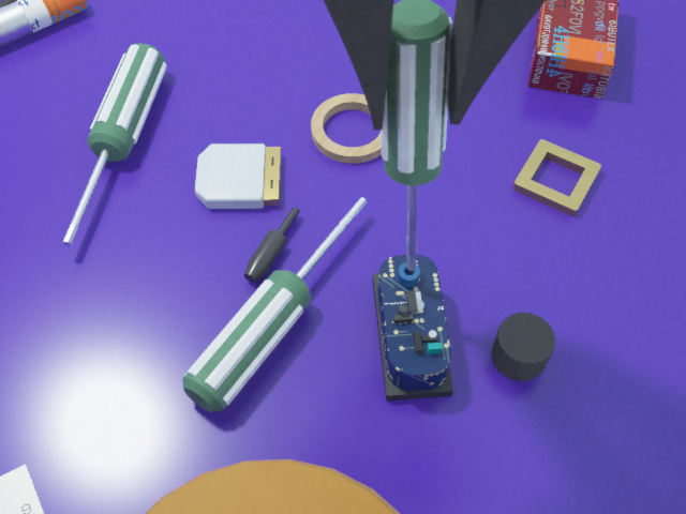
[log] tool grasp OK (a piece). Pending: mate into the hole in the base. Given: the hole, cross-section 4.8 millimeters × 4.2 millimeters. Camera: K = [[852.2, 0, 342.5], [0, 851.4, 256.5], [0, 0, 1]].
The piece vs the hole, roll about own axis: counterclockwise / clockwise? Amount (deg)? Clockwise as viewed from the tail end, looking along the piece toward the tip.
Unclear from this view: probably between 24.0 deg clockwise and 8.0 deg counterclockwise. A closer look or another angle would help.
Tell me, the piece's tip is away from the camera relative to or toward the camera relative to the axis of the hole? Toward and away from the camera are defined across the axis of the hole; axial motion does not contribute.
toward
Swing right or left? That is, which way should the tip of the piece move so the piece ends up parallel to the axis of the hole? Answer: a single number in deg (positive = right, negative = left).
-4.6
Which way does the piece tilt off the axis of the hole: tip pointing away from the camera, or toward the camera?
toward
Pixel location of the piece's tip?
(411, 267)
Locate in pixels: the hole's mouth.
(409, 270)
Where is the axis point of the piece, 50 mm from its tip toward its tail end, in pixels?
(412, 181)
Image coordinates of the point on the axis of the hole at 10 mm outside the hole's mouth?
(411, 258)
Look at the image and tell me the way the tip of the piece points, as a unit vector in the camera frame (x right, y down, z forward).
[0.05, 0.66, 0.75]
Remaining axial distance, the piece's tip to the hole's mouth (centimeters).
0.68 cm
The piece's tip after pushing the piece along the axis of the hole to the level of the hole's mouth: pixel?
(410, 276)
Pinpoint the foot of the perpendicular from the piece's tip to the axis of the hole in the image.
(410, 262)
